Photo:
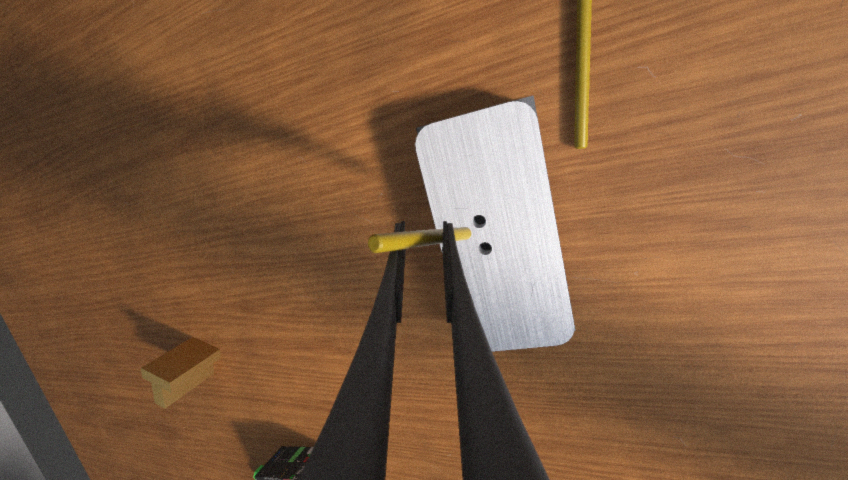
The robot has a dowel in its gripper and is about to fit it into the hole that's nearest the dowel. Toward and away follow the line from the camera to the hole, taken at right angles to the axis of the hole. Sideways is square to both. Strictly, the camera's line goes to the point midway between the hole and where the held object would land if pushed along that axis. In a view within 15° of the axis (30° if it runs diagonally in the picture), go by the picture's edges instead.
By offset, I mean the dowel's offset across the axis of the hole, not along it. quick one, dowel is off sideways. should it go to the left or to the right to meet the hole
to the right
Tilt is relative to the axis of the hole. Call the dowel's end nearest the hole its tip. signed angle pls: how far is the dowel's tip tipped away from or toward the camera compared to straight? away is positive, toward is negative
+5°
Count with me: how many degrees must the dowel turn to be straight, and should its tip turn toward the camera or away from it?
5 degrees, toward the camera.
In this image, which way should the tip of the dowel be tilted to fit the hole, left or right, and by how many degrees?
Left, 20 degrees
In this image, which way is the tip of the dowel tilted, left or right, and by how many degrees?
Right, 20 degrees
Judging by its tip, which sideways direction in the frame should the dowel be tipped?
Left
